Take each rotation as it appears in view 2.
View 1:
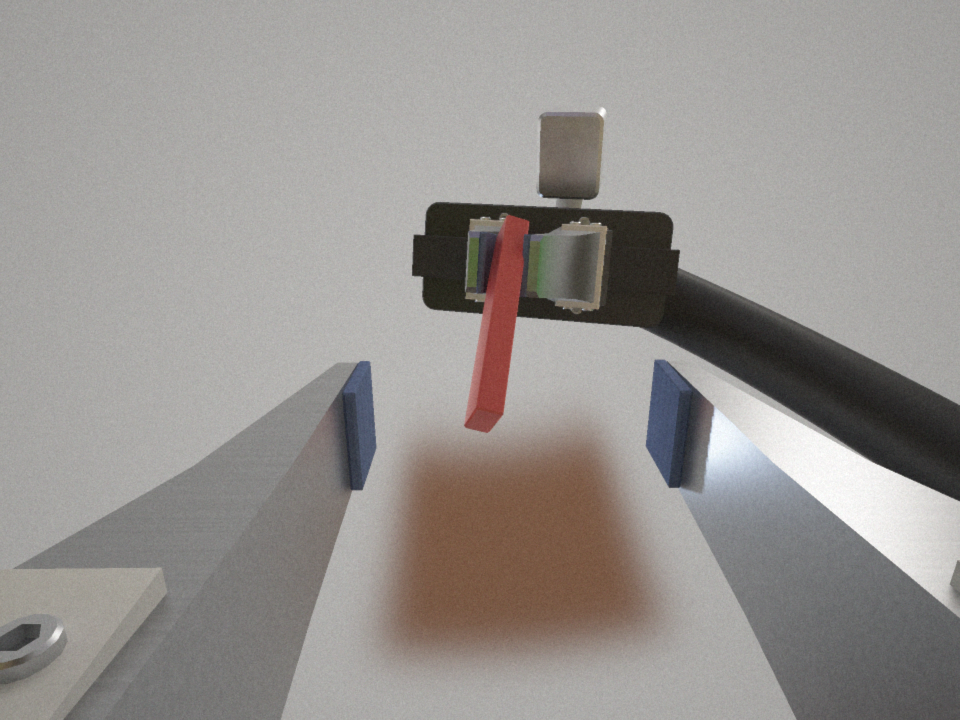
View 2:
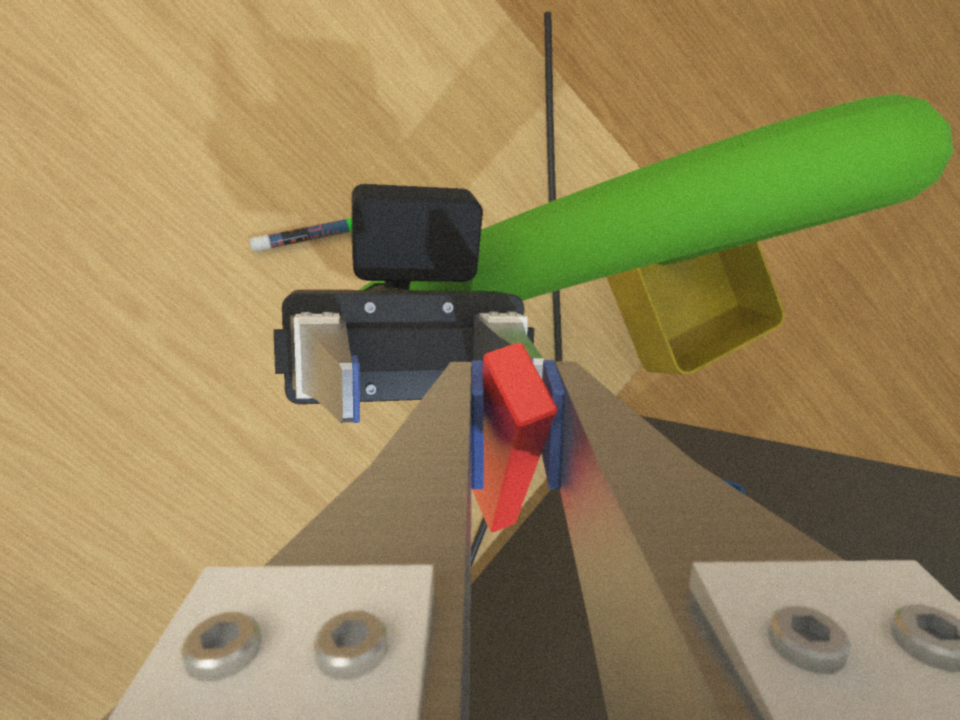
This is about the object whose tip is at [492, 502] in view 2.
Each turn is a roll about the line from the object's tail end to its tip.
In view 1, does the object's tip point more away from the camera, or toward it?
toward

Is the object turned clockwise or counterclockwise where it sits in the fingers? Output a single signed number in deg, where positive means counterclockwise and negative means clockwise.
23
